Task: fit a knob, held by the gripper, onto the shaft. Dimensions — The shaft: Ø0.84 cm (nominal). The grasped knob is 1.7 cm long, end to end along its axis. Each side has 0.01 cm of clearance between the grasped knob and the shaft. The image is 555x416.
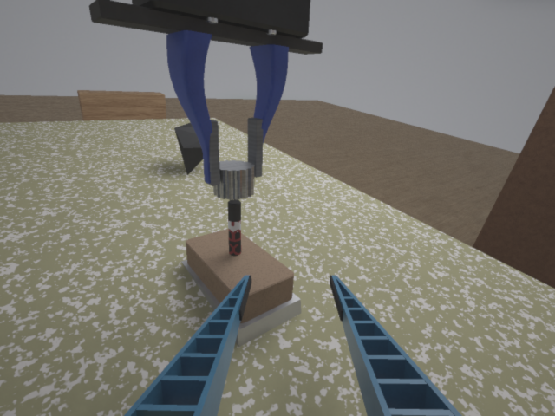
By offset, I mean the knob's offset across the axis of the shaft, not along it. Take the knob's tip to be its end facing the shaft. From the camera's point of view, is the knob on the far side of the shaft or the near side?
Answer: The near side
